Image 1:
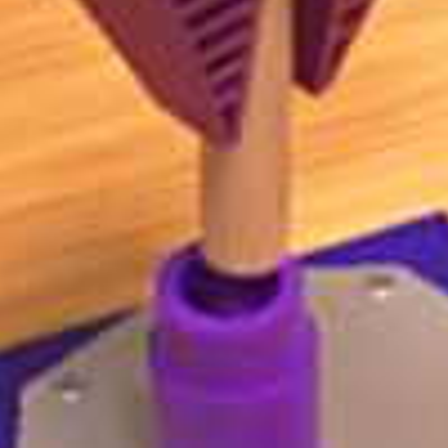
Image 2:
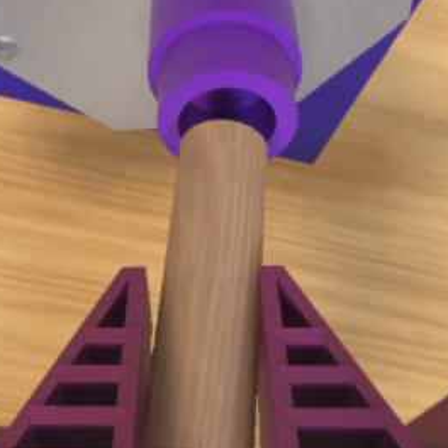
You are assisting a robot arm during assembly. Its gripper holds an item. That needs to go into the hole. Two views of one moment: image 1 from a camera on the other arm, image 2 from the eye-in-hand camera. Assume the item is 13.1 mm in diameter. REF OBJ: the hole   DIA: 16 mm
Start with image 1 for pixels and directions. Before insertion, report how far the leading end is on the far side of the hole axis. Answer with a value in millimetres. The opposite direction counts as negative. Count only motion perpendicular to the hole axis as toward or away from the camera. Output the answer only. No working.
-2
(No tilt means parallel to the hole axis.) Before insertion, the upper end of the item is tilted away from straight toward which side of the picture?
Right
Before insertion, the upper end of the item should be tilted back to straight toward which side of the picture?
Left
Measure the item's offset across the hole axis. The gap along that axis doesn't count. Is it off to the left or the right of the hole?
right
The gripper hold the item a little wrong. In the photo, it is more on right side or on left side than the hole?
Right side
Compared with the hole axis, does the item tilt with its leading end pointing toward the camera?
yes
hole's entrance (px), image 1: (229, 282)
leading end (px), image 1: (245, 252)
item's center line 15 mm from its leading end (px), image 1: (244, 167)
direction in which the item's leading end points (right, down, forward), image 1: [-0.07, 0.83, 0.55]
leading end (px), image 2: (224, 145)
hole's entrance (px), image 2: (226, 124)
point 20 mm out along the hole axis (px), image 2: (231, 221)
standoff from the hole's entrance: 8 mm
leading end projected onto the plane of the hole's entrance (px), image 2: (222, 109)
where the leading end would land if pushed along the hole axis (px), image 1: (247, 290)
